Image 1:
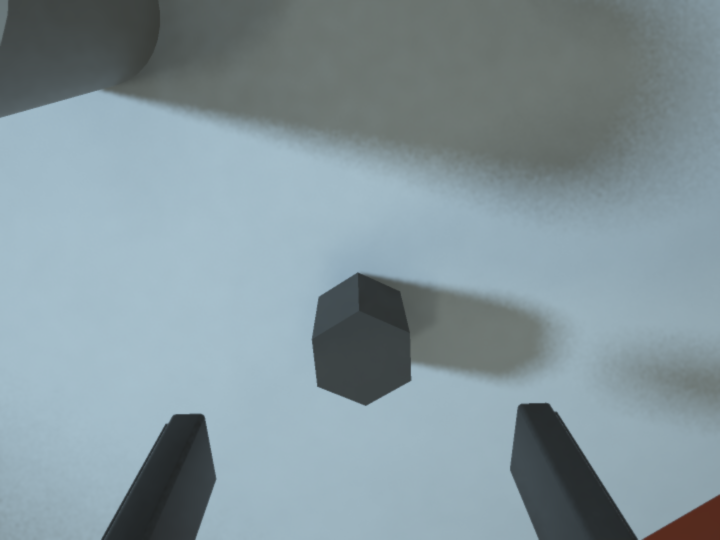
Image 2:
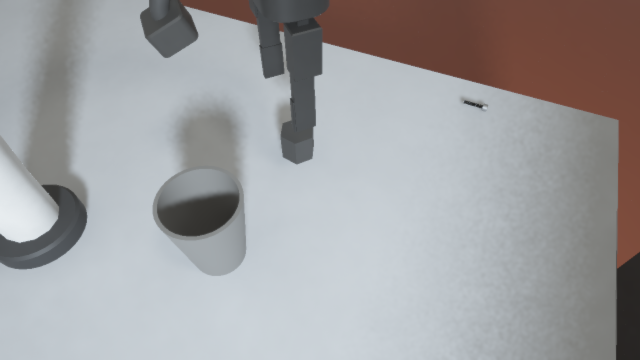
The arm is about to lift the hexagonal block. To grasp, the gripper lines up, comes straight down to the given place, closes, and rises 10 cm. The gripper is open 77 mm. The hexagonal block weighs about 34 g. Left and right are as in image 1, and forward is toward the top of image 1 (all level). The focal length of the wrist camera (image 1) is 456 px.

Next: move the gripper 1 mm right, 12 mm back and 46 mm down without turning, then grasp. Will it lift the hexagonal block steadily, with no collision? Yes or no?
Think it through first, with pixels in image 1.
Open fingertips: [255, 381] and [470, 374]
Their height above the table: 40 mm
Way in: clear.
Between the pads: nothing. They close 4 mm short of it.
Answer: No
